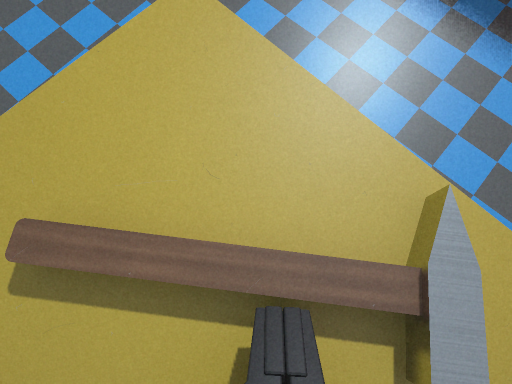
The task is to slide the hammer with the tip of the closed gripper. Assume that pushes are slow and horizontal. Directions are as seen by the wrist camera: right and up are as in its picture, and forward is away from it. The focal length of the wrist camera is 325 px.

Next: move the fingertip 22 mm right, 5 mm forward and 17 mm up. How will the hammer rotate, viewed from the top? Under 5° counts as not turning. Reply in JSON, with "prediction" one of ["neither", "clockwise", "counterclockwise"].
{"prediction": "clockwise"}
